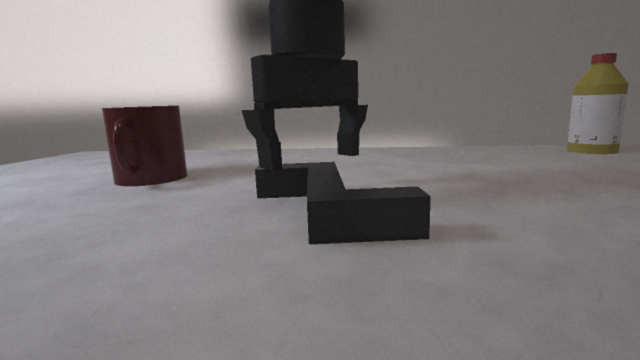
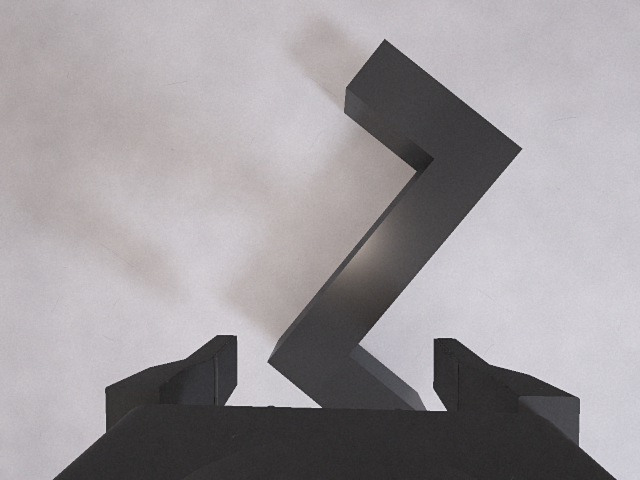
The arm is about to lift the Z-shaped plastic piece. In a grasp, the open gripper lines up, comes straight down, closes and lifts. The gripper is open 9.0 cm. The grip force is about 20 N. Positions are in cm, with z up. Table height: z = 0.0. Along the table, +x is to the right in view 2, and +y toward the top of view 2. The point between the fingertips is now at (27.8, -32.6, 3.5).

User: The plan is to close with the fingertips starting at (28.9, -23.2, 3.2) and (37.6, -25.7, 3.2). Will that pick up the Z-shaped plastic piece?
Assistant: No
